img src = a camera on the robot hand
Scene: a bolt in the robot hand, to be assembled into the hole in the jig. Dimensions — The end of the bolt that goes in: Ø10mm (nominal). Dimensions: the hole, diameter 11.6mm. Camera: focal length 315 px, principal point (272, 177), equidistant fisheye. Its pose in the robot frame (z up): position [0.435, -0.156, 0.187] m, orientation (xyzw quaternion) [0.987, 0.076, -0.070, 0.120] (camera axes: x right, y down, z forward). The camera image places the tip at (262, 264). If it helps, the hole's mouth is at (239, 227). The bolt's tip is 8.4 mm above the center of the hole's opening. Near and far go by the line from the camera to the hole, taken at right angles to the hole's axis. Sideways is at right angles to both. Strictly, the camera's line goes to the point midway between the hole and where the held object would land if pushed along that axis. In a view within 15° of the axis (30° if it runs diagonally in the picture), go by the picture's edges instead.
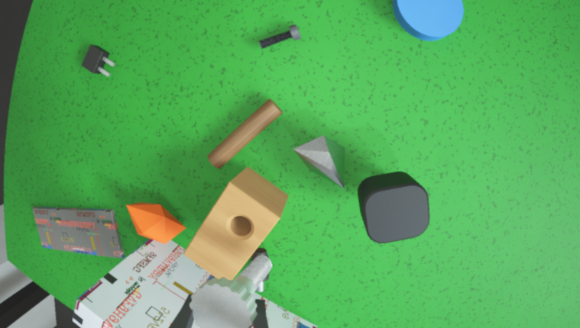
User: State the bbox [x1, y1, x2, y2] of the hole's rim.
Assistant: [229, 216, 250, 237]
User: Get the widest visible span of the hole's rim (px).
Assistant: 22 px
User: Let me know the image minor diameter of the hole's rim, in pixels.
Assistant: 20 px
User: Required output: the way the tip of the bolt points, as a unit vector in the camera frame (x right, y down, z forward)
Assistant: [0.25, -0.08, 0.97]
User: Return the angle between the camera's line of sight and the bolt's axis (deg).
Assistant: 26.0°
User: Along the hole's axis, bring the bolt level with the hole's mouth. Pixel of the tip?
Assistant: (265, 256)
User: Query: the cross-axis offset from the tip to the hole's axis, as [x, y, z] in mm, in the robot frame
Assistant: [-15.4, 14.0, 0.0]
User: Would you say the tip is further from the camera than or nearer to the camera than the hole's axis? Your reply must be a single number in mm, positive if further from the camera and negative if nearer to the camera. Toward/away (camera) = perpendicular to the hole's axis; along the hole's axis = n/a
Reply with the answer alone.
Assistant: 9
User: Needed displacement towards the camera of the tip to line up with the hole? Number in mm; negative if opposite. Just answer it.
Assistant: 9
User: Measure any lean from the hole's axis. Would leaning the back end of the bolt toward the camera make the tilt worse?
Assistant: Yes
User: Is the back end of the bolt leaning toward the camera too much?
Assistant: Yes
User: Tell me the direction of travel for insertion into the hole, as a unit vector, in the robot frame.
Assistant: [0.00, 0.00, -1.00]
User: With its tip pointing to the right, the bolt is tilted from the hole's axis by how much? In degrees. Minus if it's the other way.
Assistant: 8.7
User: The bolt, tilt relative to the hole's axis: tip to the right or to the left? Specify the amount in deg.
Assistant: Right, 8.7°
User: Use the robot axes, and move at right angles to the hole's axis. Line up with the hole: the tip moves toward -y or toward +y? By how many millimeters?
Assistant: +y, 14 mm
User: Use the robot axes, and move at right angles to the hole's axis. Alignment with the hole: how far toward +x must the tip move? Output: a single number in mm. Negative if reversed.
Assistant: -15
